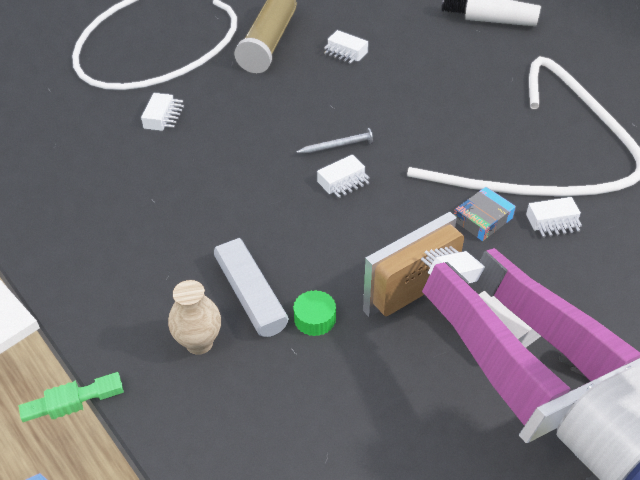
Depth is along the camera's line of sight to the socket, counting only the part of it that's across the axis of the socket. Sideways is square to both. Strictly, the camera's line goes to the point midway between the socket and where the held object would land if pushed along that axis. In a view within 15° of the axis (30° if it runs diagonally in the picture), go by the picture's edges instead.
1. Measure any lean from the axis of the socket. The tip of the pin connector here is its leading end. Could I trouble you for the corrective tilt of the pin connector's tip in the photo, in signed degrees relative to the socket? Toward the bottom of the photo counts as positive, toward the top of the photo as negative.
-4.2°
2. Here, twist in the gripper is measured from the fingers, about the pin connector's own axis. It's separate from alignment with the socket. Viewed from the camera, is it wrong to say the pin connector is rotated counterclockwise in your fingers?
Yes
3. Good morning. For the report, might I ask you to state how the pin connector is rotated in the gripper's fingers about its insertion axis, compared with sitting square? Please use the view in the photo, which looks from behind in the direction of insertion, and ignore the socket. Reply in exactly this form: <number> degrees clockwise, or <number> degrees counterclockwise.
7.8 degrees clockwise
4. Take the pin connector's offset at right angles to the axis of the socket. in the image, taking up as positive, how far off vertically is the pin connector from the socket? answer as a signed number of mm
+12.8 mm
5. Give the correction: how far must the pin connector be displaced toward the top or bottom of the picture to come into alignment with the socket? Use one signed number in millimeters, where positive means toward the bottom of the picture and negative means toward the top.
+12.8 mm
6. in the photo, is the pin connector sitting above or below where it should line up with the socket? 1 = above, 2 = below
1
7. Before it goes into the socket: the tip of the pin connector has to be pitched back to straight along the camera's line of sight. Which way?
Away from the lens
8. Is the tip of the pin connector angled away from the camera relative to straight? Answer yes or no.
no
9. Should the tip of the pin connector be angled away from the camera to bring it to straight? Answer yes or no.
yes
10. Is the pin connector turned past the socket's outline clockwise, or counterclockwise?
clockwise
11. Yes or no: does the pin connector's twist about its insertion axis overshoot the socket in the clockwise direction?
Yes
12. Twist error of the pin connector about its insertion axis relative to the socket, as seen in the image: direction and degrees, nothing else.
clockwise 28.6°
